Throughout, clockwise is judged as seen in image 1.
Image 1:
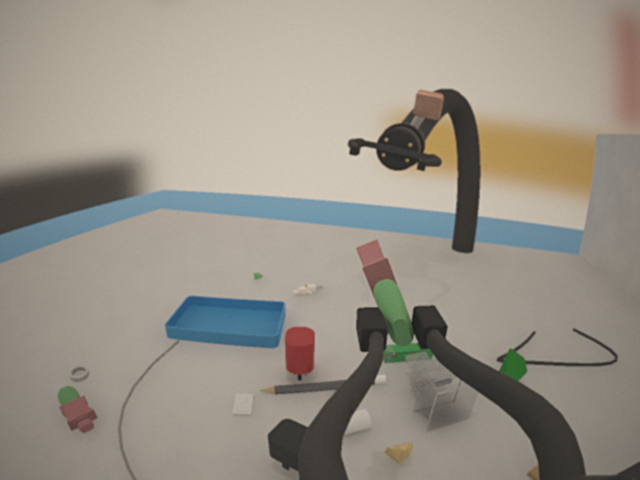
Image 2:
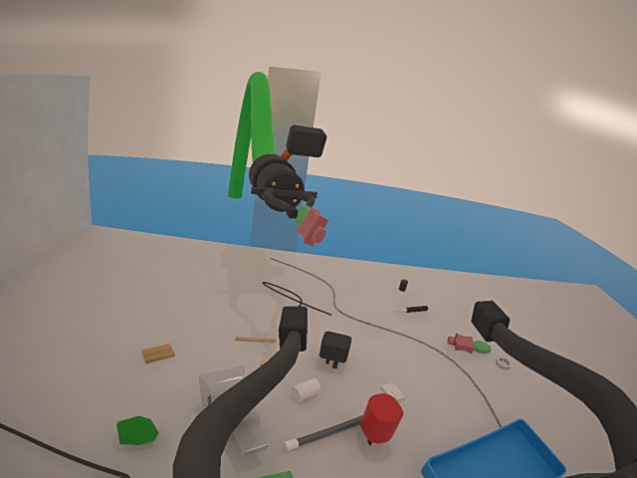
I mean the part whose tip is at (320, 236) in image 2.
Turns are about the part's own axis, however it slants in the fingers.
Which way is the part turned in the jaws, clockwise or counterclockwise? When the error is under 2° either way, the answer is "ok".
counterclockwise
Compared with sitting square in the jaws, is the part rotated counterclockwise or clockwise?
counterclockwise
